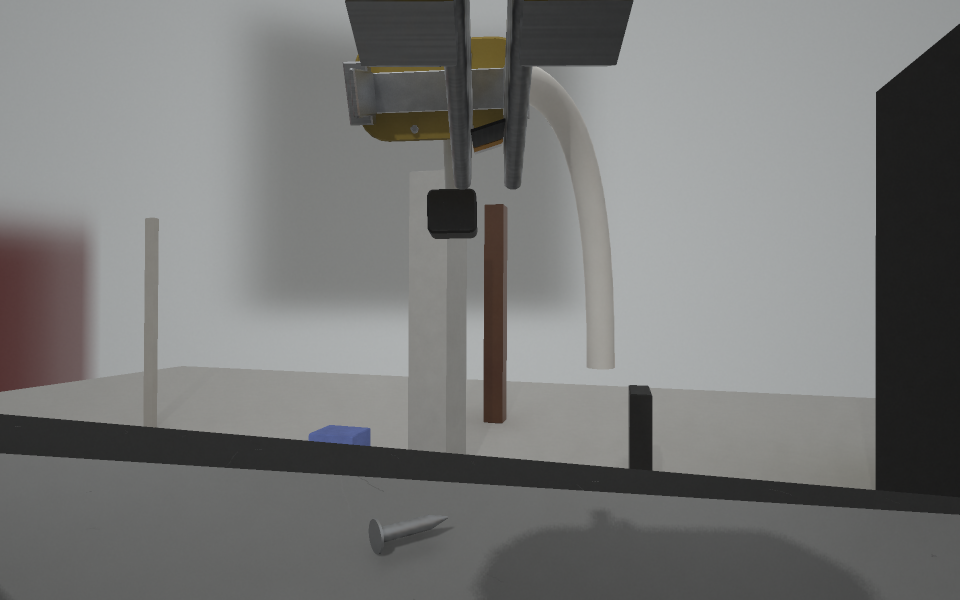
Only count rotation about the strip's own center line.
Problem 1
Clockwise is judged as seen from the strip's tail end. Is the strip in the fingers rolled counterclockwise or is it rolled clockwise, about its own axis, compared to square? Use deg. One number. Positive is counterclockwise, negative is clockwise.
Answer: 18
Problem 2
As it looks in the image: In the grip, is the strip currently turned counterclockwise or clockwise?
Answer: Counterclockwise
